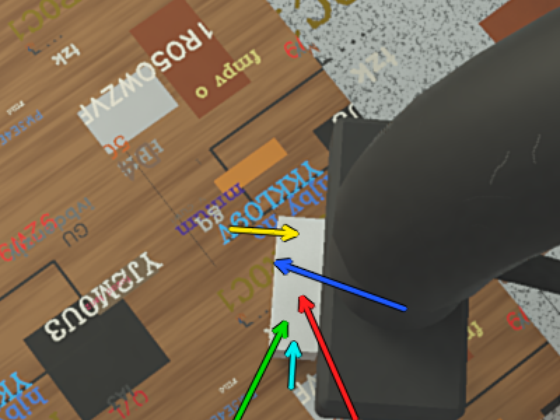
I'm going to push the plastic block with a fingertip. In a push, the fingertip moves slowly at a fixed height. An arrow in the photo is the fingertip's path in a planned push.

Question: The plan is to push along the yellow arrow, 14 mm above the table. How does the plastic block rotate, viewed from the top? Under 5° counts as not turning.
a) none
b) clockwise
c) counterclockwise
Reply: b
